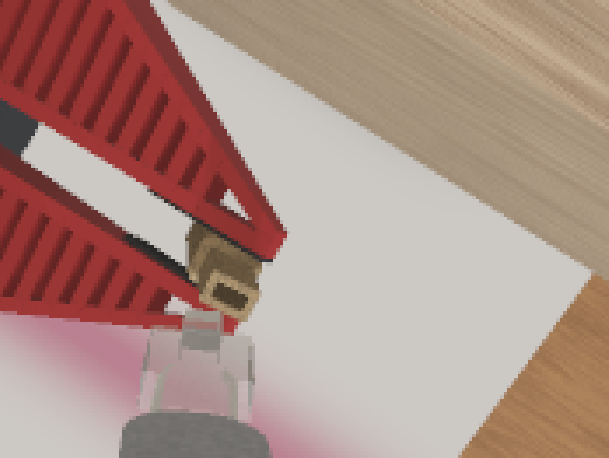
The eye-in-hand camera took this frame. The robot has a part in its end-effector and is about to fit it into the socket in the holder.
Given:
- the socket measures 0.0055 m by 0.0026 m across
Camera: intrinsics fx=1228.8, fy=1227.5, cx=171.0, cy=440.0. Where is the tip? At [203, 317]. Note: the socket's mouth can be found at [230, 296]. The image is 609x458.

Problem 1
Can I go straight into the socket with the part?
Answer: No. Swing the part's tail end 3° to the right, pivoting on its tip. Roll it 21° clockwise, as seen from its tail end. Move the part 4.6 mm to the right and 1.9 mm toward the bottom of the picture. Then push it straight in.
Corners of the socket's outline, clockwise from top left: [218, 281], [249, 297], [241, 311], [210, 296]
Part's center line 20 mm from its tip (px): [199, 358]
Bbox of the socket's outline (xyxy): [210, 281, 249, 311]
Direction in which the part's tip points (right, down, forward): [0.05, -0.34, 0.94]
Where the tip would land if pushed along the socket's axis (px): [200, 284]
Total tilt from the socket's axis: 3°
